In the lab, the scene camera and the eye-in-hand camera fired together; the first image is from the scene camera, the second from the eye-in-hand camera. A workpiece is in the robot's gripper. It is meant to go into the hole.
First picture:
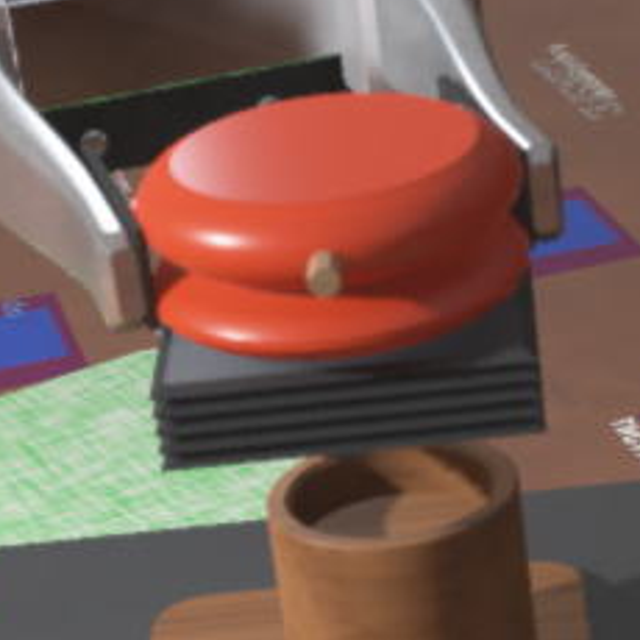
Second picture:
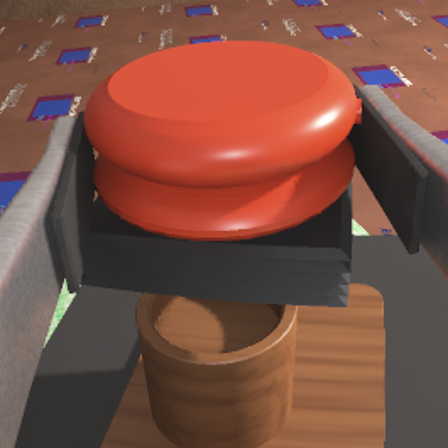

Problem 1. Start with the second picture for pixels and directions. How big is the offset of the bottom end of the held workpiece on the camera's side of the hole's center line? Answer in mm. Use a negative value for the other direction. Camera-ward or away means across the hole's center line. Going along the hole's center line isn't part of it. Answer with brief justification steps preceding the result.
The second picture: tip at (229, 263), hole at (215, 304)
The first picture: tip at (364, 439), hole at (392, 487)
Let g be the gap along the axis, d the offset away from the second picture's camera, and s the offset to the right in the second picture
s ≈ 3.8 mm
In the second picture it looks 10.0 mm out along the axis: 0.75 g + 0.67 d - 0.01 s = 10.0
In the first picture it looks 7.9 mm out along the axis: 0.9 g - 0.44 d - 0.07 s = 7.9
Solving: g = 10.6 mm, d = 3.1 mm
Answer: -3.1
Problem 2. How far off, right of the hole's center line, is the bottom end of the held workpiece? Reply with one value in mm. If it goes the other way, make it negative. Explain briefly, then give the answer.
Tip at (229, 263), hole at (215, 304)
Gap along the axis ≈ 10.7 mm
Pushed straight in, it lands at (230, 295)
Its miss has a component of 15.3 px right
Scale that way ≈ 3.99 px/mm
Offset = 15.3 / 3.99 = 3.8 mm
Answer: 3.8
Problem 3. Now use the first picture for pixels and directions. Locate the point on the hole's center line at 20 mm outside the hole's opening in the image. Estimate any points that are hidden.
(377, 373)
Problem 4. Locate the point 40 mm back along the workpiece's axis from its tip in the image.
(331, 200)
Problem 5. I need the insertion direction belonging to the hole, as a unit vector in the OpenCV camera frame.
[0.08, 0.89, 0.45]
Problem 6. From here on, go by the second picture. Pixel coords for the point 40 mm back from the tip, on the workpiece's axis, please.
(220, 113)
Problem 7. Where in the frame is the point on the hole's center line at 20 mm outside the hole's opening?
(211, 240)
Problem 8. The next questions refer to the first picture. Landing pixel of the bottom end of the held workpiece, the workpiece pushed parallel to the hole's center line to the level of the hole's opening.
(372, 500)
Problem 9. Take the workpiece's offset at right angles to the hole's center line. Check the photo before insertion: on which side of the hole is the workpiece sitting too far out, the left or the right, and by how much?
The left, 3.3 mm
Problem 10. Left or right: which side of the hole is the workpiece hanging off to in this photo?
left
